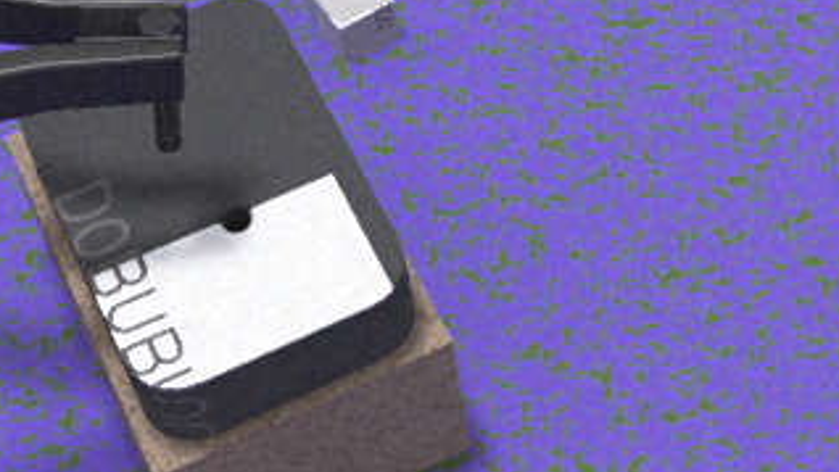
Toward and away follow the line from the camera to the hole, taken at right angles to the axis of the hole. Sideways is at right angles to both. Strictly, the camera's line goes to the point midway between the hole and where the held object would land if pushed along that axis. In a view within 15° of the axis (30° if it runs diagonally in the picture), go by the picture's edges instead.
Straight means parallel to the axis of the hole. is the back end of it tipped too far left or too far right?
right
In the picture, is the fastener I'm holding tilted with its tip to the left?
Yes
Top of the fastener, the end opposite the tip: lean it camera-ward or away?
Camera-ward
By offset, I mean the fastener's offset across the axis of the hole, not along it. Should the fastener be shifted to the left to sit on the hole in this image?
No
